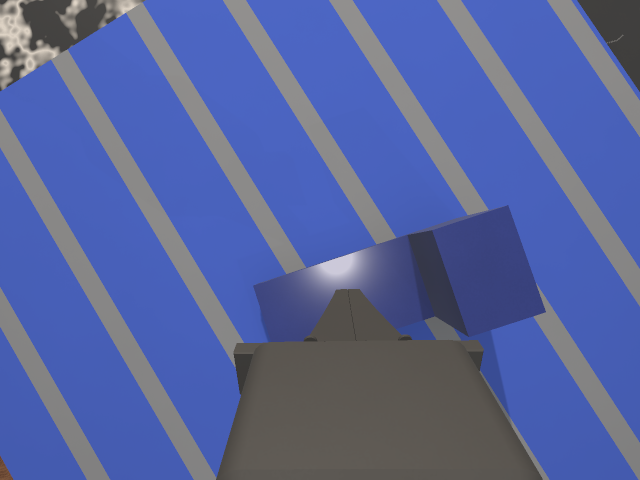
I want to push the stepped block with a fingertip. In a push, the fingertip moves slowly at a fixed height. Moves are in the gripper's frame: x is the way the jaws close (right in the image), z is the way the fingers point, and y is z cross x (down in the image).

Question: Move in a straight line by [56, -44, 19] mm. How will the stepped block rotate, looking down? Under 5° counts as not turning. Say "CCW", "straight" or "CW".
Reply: CW
